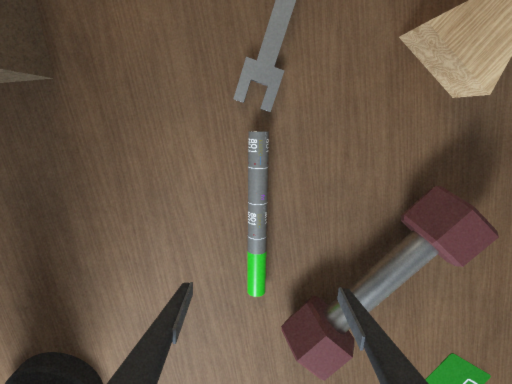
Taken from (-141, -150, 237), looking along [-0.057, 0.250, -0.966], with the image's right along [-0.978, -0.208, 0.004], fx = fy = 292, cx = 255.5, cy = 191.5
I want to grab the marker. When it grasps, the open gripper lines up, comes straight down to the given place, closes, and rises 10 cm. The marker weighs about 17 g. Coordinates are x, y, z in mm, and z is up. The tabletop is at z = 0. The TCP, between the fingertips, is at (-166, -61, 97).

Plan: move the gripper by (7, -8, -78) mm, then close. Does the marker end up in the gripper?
No

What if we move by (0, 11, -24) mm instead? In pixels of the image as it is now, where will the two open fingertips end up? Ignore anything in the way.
(198, 281) and (322, 285)

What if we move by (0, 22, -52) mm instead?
(203, 272) and (310, 276)

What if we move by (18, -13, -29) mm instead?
(176, 237) and (303, 242)

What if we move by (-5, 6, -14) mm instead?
(204, 284) and (336, 288)
